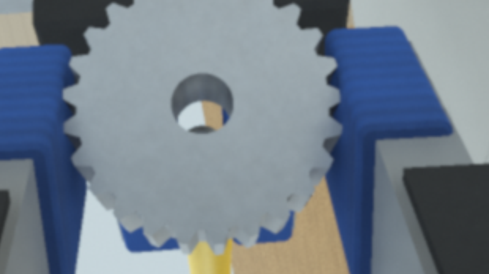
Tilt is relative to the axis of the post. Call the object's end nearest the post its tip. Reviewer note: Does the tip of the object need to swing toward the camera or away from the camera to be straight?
The tip needs to swing 10° toward the camera.
